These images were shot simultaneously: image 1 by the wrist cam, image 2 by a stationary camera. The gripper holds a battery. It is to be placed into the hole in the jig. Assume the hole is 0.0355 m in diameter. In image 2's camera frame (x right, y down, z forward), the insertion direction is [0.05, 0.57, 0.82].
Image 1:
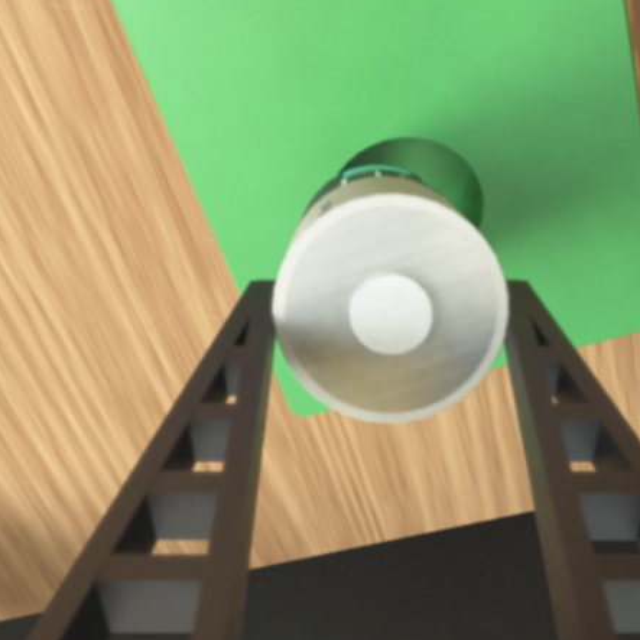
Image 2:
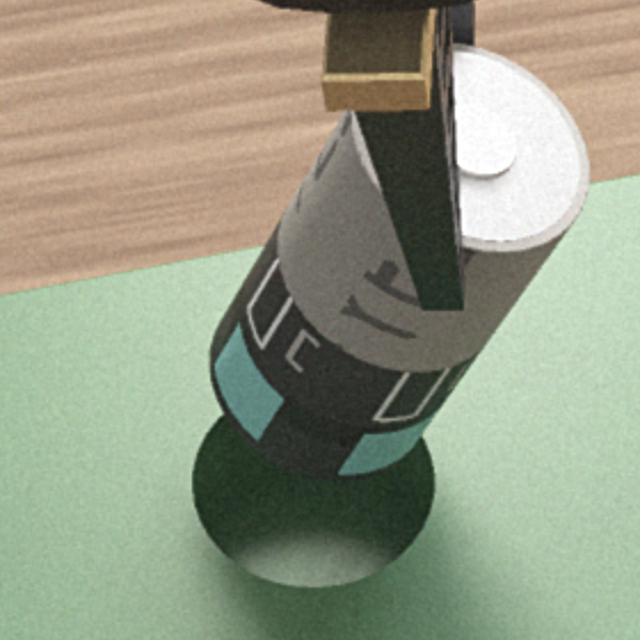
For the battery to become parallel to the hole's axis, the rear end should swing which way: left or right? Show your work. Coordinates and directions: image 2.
Tip at x=317, y=382
50 mm back along its center line: x=442, y=190
If it were straight, that would be at x=313, y=175
The difference has a component of 129.2 px right
At about 7.61 px/mm, that's 129.2 / 7.61 = 17.0 mm
Its rear end leans asin(17.0 / 50) = 20° that way, so its tip points left
Answer: left
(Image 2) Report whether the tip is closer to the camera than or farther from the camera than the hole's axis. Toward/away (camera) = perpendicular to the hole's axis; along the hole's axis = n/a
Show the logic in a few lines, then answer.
Image 2: tip at x=317, y=382, hole at x=313, y=480
Image 1: tip at x=376, y=243, hole at x=405, y=211
Let g be the gap along the axis, d the offset away from image 2's camera, and s the offset to the right in image 2
s ≈ 0.9 mm
In image 2 it looks 14.0 mm out along the axis: 0.52 g + 0.85 d = 14.0
In image 1 it looks -7.0 mm across the axis (right is positive): -1.0 d + 0.09 s = -7.0
Solving: g = 15.3 mm, d = 7.1 mm
Answer: farther
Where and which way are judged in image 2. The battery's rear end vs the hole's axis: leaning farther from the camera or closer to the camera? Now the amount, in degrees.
closer, 1 degree
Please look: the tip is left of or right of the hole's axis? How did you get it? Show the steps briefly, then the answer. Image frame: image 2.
Tip at x=317, y=382, hole at x=313, y=480
Gap along the axis ≈ 15.4 mm
Pushed straight in, it lands at x=318, y=439
Its miss has a component of 6.2 px right
Scale that way ≈ 6.84 px/mm
Offset = 6.2 / 6.84 = 0.9 mm
Answer: right
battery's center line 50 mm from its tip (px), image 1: x=387, y=294
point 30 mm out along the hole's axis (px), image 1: x=416, y=280
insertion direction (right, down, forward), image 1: [-0.03, -0.50, 0.87]
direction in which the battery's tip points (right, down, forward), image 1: [-0.02, -0.17, 0.98]
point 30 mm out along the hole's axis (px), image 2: x=310, y=368
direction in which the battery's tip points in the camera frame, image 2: [-0.30, 0.53, 0.79]
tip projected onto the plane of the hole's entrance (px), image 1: x=373, y=210
